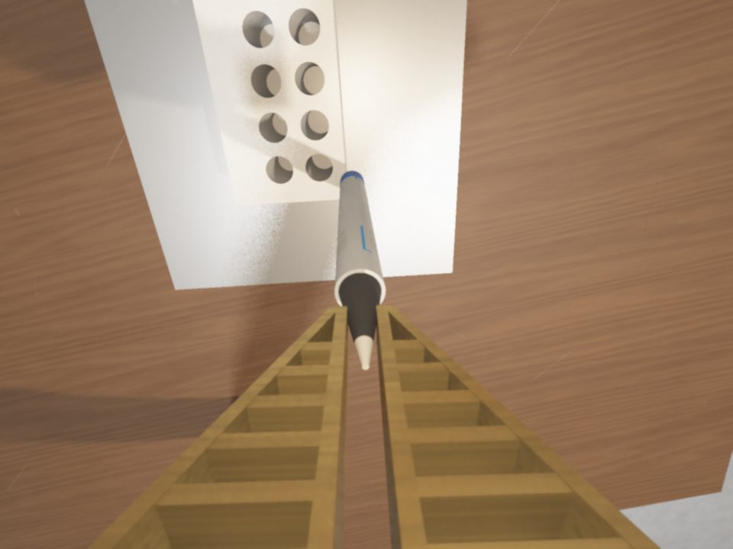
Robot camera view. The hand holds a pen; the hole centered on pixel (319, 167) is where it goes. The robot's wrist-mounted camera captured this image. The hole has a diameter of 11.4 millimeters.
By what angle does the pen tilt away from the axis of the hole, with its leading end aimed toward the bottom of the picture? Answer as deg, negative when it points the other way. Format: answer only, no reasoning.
-1.1
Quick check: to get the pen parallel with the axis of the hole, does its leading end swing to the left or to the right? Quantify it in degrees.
0.9 degrees right
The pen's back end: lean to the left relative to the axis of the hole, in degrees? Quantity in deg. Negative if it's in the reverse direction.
-0.9
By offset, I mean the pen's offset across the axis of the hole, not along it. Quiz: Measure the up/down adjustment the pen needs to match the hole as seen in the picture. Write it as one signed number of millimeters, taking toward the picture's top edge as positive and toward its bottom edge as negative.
+5.5 mm
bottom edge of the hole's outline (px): (319, 181)
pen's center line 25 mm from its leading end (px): (353, 198)
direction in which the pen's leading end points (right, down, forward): [-0.05, -0.46, 0.89]
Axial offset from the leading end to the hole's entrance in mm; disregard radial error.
Can't tell exactly from nearly end-on: about 0 to 15 mm. A look from the side would settle it.
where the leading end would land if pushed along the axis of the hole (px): (352, 180)
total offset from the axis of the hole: 14.6 mm
